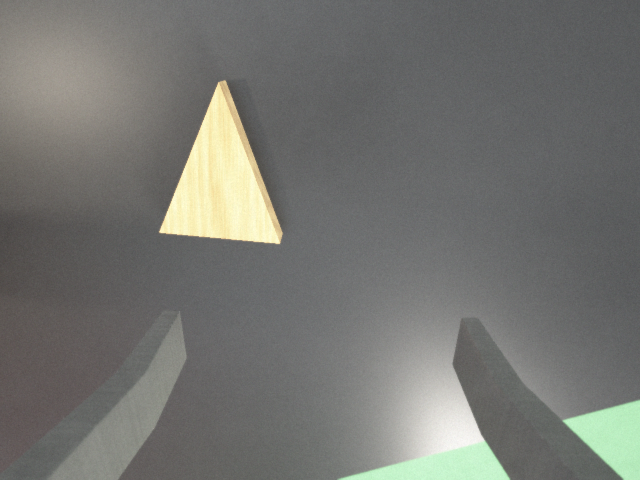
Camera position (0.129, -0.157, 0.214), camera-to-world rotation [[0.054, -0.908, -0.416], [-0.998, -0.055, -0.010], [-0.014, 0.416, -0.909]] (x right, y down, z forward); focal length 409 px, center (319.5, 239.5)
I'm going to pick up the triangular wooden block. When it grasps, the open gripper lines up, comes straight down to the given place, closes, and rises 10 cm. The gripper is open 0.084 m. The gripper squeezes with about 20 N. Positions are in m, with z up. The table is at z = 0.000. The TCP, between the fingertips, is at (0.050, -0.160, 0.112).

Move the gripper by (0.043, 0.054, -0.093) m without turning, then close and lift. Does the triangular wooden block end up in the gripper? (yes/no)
no

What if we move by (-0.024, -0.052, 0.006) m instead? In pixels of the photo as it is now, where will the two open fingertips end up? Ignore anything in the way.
(346, 415) and (609, 421)

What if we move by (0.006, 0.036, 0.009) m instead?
(41, 332) and (340, 339)

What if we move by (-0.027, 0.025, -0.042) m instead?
(161, 322) and (357, 326)

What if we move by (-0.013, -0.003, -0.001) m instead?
(198, 366) and (459, 372)

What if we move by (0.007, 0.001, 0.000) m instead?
(177, 317) and (457, 323)

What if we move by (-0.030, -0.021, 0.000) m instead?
(254, 409) and (501, 415)

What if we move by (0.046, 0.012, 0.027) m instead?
(60, 232) and (477, 241)

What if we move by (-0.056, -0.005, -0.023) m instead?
(224, 410) and (427, 415)
